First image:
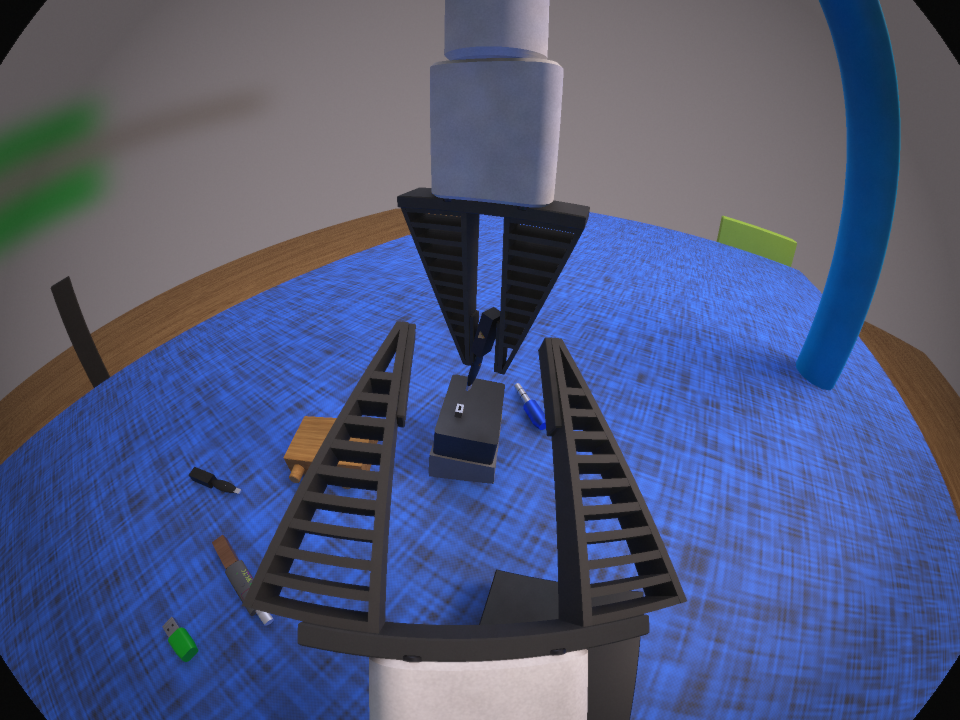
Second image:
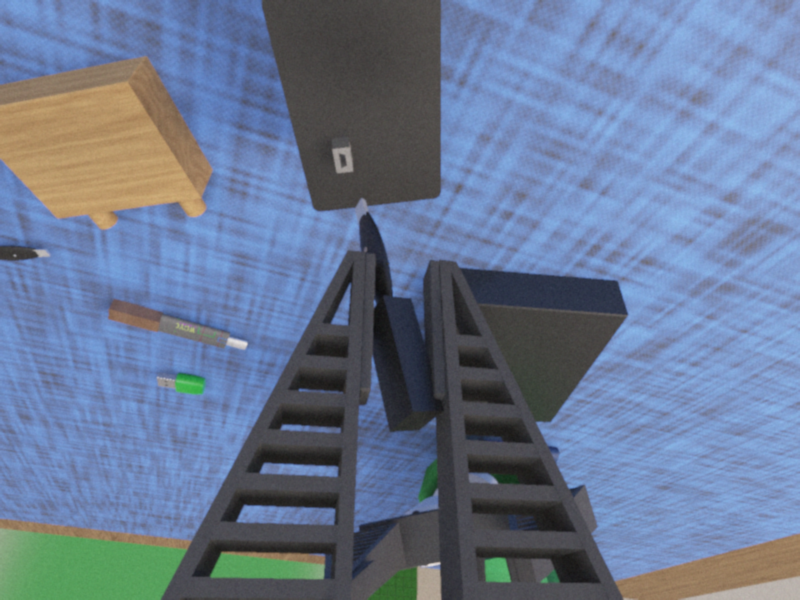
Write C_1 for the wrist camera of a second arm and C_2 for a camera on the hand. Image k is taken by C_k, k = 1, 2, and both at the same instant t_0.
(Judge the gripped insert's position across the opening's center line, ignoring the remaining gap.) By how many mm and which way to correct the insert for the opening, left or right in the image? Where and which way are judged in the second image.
4.0 mm left

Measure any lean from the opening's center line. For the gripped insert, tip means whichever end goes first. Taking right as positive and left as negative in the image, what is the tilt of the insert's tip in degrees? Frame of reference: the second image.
-8°

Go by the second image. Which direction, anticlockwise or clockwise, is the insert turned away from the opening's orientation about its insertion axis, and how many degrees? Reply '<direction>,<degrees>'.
clockwise,31

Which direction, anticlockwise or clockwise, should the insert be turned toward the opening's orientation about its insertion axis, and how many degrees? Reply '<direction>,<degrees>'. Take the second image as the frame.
anticlockwise,31

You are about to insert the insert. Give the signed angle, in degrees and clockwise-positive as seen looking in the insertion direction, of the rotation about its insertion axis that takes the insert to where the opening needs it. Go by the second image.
-31°

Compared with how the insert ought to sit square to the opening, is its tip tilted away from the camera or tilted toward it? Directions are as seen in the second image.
Toward it

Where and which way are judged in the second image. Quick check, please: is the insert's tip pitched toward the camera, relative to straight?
Yes

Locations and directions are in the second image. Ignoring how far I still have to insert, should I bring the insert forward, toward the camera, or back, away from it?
I should bring it forward.

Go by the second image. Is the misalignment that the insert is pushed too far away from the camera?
Yes

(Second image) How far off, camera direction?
0.8 mm too far from the camera.
